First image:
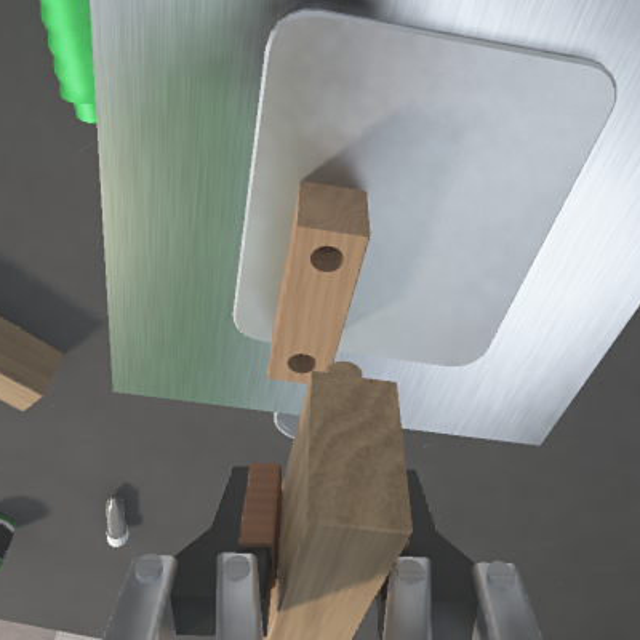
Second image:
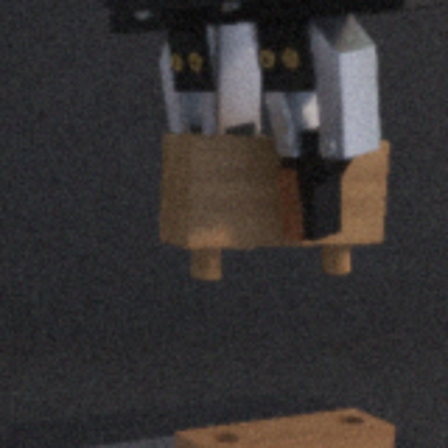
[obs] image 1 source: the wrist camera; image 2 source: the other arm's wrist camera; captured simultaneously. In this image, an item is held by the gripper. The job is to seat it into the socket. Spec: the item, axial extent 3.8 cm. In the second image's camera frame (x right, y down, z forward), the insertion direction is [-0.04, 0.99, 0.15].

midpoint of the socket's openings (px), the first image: (313, 315)
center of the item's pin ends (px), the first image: (324, 432)
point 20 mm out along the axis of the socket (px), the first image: (311, 368)
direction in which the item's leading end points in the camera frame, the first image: [0.03, -0.63, 0.78]
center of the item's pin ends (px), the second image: (273, 275)
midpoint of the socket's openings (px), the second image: (288, 428)
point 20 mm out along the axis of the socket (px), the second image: (291, 359)
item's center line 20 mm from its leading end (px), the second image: (276, 203)
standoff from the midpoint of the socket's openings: 44.0 mm
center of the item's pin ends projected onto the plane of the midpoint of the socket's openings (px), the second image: (265, 428)
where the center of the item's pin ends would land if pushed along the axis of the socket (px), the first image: (325, 301)
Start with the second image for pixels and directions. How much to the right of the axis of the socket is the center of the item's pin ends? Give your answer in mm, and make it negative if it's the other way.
-6.5
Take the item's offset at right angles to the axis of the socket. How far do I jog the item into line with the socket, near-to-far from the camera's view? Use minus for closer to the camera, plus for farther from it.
+1.6 mm
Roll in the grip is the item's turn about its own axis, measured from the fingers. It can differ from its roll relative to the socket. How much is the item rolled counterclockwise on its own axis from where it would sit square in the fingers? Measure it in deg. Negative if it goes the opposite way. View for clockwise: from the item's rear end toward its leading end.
-10.1
